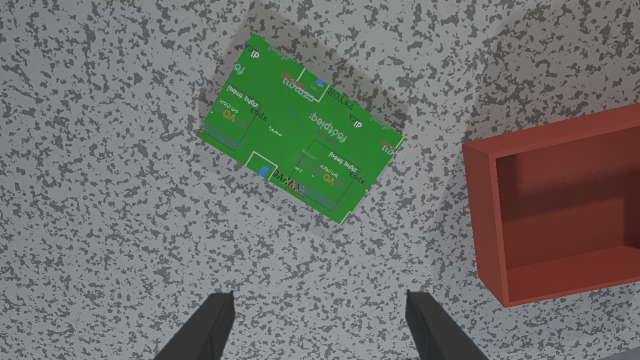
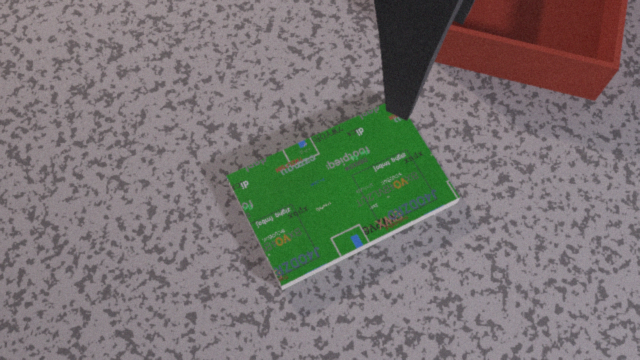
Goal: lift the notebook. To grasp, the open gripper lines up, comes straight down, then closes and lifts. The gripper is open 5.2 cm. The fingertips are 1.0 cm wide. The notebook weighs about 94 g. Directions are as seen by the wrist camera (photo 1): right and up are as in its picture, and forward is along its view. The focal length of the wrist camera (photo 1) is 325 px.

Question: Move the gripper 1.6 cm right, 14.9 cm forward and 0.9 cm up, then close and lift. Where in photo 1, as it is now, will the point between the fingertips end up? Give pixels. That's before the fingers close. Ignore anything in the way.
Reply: [340, 217]

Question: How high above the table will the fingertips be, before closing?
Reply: 1.6 cm

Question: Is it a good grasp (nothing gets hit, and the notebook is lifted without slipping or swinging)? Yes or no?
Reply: No
